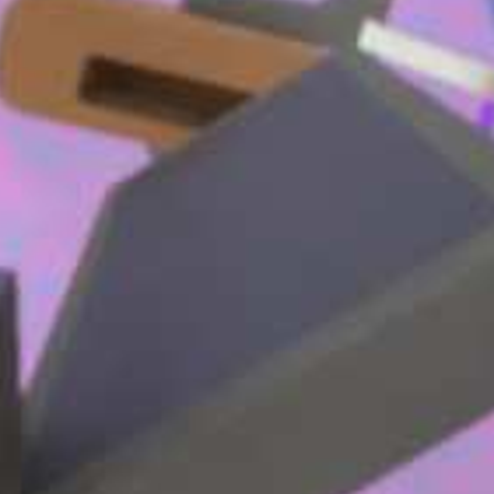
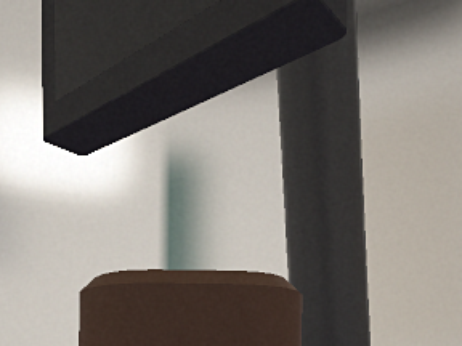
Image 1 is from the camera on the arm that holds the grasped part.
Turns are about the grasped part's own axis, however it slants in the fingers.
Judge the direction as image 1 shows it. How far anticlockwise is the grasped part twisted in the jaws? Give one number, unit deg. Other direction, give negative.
+31
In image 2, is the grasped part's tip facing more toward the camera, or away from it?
Toward
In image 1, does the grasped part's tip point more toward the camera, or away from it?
Away
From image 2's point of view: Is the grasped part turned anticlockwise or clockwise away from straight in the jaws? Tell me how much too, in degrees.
Clockwise, 31°
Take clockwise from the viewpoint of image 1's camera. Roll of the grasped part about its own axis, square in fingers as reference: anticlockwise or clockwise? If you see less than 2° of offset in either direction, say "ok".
Anticlockwise
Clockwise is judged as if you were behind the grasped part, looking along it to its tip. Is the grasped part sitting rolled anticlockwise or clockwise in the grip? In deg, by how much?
Anticlockwise, 31°
